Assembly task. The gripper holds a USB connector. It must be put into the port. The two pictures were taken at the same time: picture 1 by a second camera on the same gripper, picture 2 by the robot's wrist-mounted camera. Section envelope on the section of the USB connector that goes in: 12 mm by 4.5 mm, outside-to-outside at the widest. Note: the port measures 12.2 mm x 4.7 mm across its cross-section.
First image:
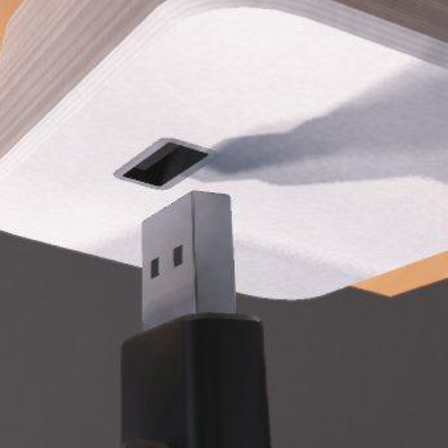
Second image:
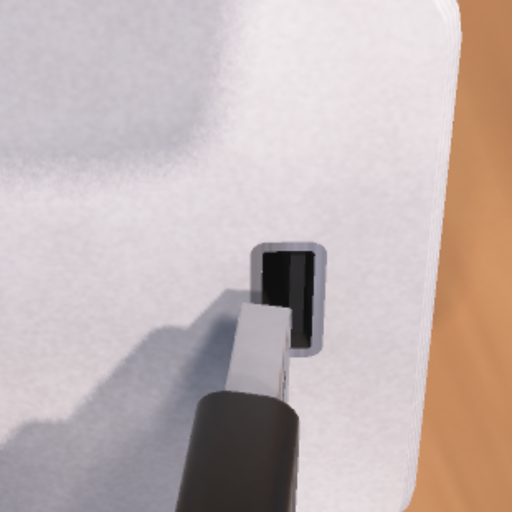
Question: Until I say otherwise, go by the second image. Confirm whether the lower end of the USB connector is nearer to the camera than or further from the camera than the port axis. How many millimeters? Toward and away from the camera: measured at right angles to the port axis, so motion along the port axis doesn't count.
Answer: Further, 1 mm
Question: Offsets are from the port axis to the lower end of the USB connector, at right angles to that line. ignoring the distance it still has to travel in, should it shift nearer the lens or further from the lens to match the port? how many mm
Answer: nearer the lens, 1 mm
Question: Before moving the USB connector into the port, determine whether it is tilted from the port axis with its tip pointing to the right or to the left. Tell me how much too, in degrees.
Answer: Right, 9°
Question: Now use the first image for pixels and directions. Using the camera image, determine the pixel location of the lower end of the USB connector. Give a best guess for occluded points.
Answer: (184, 207)
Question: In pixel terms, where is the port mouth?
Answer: (164, 165)
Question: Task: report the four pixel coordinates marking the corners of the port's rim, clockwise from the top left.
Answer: (121, 175), (169, 141), (210, 153), (160, 186)
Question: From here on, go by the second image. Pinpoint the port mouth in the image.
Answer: (287, 301)
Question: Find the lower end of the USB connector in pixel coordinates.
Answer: (265, 351)
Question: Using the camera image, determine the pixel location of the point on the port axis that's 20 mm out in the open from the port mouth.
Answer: (300, 490)
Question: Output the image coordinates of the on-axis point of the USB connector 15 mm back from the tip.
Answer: (242, 497)
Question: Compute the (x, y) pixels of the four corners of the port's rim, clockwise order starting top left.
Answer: (262, 251), (315, 250), (311, 348), (261, 348)
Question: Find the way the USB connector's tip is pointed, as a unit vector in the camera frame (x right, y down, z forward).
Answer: [0.16, -0.50, 0.85]
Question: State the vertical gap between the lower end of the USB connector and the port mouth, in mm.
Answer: 5 mm
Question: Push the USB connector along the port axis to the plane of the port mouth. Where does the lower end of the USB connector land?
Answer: (263, 313)
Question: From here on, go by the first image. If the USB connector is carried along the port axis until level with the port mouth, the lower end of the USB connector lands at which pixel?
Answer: (189, 166)
